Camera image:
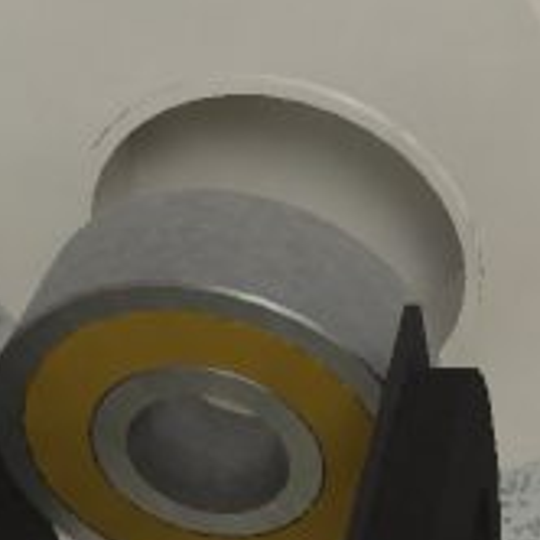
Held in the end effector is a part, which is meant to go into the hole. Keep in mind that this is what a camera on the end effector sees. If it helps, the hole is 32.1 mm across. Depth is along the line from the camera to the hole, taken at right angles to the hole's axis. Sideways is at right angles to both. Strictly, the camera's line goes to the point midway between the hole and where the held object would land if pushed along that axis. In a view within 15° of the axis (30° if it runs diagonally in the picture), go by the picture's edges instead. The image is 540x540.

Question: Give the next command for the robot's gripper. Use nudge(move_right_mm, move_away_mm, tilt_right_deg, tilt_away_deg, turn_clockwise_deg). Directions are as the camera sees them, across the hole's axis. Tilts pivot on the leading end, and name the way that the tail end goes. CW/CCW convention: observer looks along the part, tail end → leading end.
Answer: nudge(0.0, 0.0, 0, 0, 0)
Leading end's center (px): [245, 358]
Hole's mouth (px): [281, 261]
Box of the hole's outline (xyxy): [91, 94, 464, 402]
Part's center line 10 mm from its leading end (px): [214, 440]
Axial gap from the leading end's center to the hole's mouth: 13.7 mm
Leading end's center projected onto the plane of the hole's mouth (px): [281, 261]
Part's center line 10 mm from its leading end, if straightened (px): [214, 440]
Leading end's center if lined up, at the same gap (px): [245, 358]
